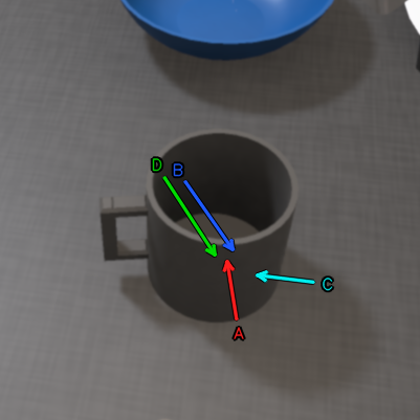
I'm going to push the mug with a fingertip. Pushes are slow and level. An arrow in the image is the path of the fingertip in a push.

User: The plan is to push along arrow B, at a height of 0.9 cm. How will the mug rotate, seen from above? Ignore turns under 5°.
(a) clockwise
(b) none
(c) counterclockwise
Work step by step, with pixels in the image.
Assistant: The push goes from (185, 181) to (232, 249).
In the image, it goes mostly down.
The center of mass is at (207, 234). Projected to the push's height, it's at (204, 257).
The push's line passes right of the center of mass.
Pushing down, right of the center of mass, turns it clockwise.
Answer: a
